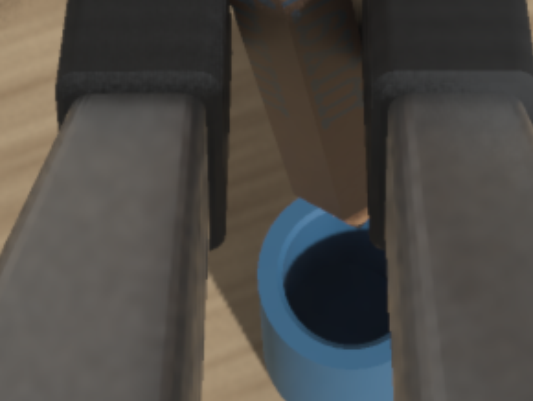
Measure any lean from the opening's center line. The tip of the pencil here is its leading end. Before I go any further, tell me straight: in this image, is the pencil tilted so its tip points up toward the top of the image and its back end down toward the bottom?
No

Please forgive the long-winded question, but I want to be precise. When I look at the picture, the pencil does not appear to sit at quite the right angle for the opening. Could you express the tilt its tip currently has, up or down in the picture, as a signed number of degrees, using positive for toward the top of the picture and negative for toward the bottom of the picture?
-5°

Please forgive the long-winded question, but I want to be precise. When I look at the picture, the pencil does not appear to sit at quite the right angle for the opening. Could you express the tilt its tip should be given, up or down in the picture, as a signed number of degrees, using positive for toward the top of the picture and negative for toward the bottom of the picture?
+5°

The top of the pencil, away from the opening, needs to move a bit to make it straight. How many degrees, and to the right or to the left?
6° to the right

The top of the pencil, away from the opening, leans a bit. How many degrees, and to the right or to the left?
6° to the left

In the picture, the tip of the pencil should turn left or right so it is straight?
left

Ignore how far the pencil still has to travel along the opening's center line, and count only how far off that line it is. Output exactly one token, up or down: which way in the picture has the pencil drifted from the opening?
up

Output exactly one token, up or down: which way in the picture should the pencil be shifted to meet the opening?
down

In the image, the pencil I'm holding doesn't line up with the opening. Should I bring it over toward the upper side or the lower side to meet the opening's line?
lower
